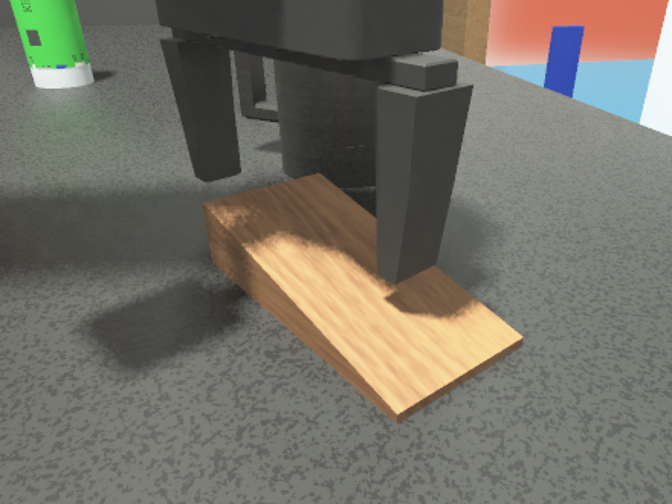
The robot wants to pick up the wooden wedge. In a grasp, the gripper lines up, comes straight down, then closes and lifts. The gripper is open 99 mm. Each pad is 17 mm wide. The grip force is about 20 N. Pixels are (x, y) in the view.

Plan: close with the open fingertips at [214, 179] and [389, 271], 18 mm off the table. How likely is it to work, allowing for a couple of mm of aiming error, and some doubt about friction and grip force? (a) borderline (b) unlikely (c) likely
b
